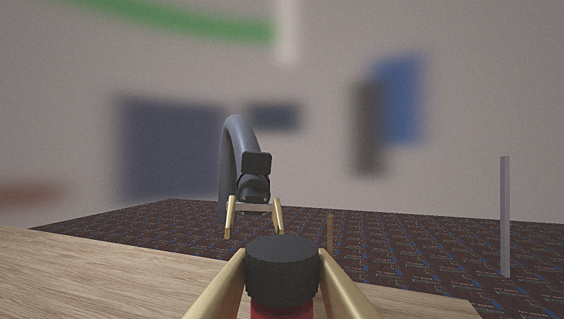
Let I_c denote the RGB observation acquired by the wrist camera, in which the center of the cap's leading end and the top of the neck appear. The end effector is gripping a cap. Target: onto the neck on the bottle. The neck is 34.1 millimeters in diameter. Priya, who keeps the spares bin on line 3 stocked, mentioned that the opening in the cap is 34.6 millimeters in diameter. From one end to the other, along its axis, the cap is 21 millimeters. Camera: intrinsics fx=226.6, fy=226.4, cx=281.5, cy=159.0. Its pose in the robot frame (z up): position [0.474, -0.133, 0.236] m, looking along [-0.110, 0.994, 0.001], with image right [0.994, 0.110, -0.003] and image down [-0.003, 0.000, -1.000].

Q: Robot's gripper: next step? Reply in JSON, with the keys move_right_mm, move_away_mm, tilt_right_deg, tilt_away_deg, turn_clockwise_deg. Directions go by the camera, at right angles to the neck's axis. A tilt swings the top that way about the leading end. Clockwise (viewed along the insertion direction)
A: {"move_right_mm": 0.0, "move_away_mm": 0.0, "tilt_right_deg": 0, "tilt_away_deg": 0, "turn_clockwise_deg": 0}
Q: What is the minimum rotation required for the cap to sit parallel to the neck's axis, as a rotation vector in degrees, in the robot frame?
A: [0, 0, 0]
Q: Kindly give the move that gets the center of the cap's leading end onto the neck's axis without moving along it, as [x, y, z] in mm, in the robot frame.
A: [0.0, 0.0, 0.0]
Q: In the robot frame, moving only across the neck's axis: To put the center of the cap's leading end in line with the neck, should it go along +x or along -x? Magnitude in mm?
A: 0.0 mm
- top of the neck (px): (281, 298)
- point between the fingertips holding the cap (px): (281, 259)
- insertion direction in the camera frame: [0.00, 1.00, 0.00]
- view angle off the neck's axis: 59°
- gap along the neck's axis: 7.5 mm
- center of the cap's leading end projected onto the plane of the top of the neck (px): (281, 298)
